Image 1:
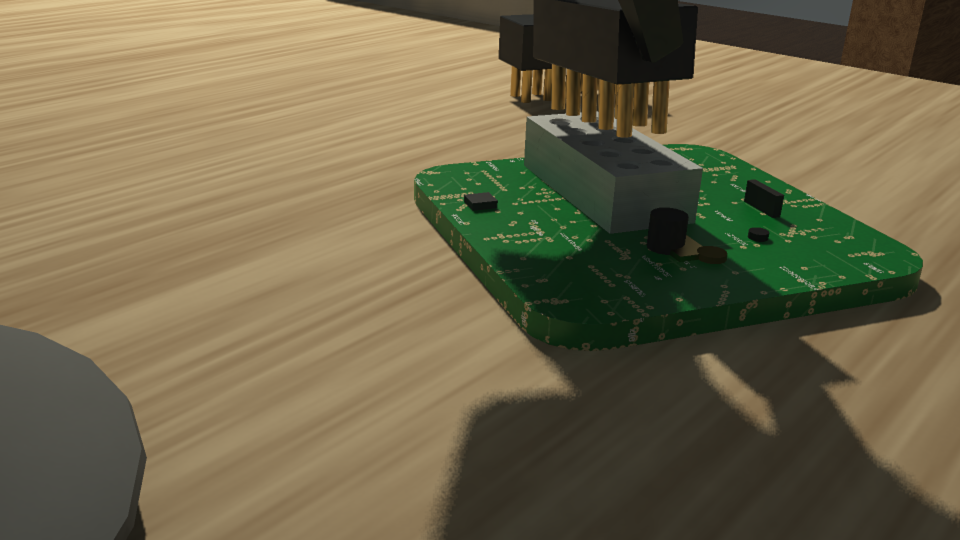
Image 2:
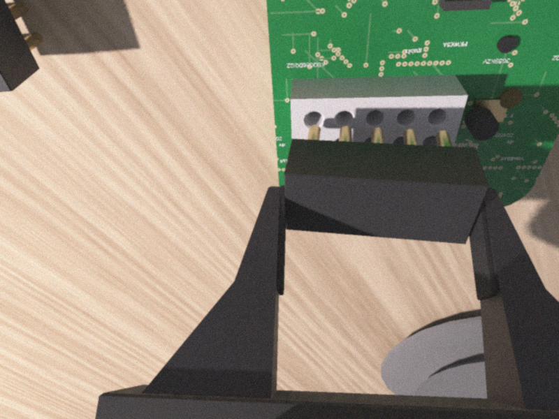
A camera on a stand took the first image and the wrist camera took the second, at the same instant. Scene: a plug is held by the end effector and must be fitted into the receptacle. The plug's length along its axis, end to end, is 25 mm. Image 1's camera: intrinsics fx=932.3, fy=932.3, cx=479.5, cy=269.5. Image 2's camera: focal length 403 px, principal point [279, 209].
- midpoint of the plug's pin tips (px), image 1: [605, 119]
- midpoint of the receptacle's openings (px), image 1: [608, 140]
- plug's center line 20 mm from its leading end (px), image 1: [608, 25]
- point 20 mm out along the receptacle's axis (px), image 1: [616, 49]
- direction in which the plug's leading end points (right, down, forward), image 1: [0.01, 0.94, 0.35]
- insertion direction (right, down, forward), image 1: [-0.03, 0.90, 0.43]
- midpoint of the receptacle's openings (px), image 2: [373, 132]
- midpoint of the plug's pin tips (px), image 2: [375, 145]
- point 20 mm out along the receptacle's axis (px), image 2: [383, 177]
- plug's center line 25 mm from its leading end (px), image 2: [377, 210]
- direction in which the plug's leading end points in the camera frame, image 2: [0.15, -0.68, 0.72]
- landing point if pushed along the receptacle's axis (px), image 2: [373, 136]
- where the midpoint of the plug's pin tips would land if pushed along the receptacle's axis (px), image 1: [603, 140]
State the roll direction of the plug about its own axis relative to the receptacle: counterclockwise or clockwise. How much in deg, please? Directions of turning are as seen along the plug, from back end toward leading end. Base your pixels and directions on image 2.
clockwise, 1.0°
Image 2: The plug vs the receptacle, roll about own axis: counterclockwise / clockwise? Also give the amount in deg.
clockwise, 1.0°
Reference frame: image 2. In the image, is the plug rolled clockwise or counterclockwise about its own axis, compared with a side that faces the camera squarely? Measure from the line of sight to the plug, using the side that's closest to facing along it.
clockwise
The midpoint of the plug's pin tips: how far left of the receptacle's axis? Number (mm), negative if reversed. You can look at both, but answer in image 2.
+0.3
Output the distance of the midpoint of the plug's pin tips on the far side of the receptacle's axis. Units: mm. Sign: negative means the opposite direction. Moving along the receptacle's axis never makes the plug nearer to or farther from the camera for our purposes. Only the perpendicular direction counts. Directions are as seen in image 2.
+1.2
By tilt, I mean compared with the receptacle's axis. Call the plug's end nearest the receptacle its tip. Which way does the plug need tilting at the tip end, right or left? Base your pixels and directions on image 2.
Left
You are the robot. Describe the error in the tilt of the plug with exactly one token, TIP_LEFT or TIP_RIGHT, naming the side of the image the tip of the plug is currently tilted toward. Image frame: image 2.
TIP_RIGHT
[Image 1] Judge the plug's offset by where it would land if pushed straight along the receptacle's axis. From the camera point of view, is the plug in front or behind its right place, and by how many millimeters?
In front, 0.6 mm
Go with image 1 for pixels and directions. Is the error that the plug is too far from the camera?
No
